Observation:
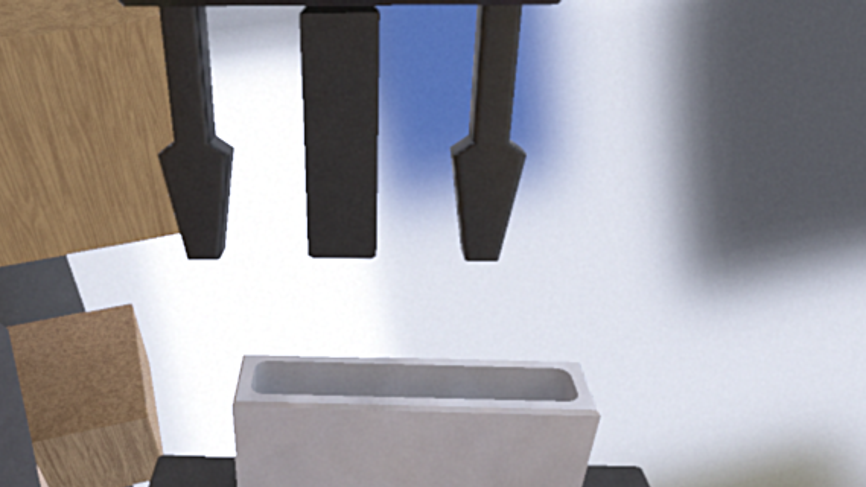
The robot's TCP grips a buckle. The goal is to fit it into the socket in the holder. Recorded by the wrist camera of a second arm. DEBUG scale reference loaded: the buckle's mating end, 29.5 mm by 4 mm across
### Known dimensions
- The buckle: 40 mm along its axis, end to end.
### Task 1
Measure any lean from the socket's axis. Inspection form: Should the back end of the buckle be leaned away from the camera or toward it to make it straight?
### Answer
The back end should be leaned 8° toward the camera.
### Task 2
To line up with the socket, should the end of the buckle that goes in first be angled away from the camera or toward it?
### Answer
away
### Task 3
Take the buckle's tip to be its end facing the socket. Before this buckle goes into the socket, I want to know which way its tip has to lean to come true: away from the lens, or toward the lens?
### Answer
Away from the lens
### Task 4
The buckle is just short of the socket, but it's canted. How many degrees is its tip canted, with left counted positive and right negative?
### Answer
-2°
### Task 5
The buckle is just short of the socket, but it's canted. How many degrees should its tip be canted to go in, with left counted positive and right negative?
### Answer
+2°
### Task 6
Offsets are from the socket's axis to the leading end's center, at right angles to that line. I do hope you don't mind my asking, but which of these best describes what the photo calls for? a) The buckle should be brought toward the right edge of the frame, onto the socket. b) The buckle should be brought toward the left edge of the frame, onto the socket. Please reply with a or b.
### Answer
a
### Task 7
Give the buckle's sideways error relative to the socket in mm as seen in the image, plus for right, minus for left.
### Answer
-7.1 mm
